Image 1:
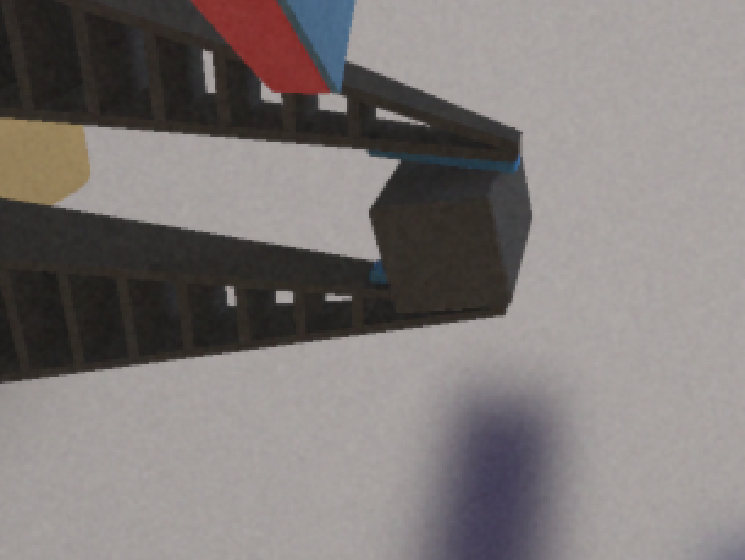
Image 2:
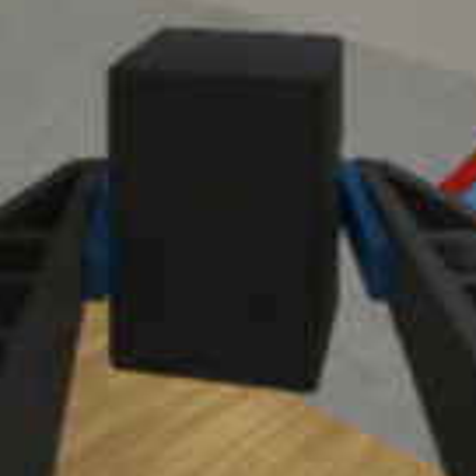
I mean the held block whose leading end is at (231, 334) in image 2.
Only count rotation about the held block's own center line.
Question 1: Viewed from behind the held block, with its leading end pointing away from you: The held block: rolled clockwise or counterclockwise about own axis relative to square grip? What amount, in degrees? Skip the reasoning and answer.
clockwise, 13.6°

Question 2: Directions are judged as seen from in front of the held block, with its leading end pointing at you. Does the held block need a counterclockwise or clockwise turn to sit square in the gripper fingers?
clockwise

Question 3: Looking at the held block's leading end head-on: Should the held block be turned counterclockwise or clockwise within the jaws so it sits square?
clockwise
